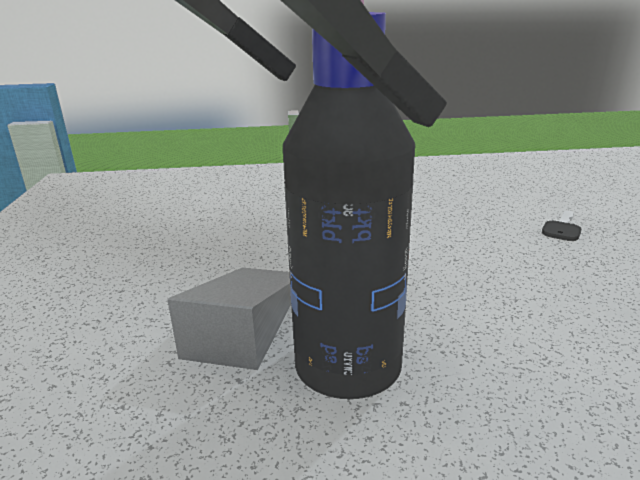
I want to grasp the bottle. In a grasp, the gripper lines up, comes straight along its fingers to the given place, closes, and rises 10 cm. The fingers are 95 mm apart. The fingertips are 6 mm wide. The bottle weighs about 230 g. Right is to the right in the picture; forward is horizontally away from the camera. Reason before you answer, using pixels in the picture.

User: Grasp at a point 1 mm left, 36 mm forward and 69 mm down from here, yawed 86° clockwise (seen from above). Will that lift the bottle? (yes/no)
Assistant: Open fingertips: (253, 240) and (412, 197)
Their height above the table: 71 mm
Way in: clear.
The fingers overlap it by 8 mm from their tips.
They only catch its edge, so the first finger pushes it aside.
Answer: no
